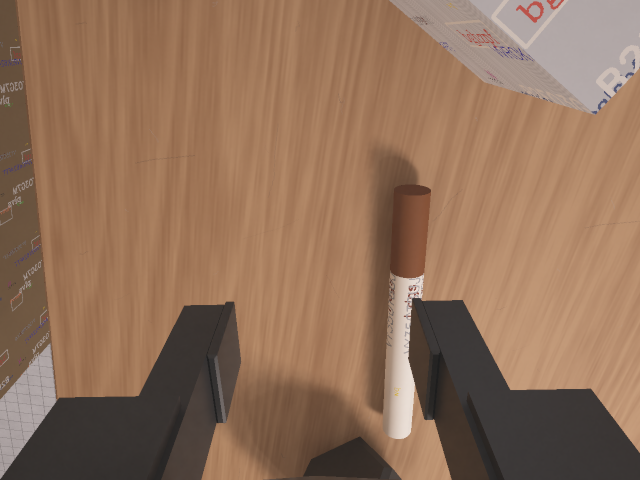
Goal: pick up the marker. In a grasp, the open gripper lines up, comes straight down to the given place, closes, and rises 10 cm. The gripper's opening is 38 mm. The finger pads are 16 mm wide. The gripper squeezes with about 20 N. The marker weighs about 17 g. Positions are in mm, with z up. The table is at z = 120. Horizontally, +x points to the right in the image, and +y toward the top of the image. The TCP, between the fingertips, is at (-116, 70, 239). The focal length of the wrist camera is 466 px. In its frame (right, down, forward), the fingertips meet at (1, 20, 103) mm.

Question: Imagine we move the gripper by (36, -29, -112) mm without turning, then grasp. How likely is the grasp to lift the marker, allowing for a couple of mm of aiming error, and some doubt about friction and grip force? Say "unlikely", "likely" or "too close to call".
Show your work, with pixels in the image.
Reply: Open fingertips: (359, 244) and (441, 243)
Their height above the table: 7 mm
Way in: clear.
The fingers overlap it by 9 mm from their tips.
Width at the pads: 16 mm
Once gripped, the pads press on it head-on.
Weight: about 17 g
Center of mass: (403, 322), 43 mm horizontally from the middle of where it's gripped
The pads can hold that.
Answer: likely
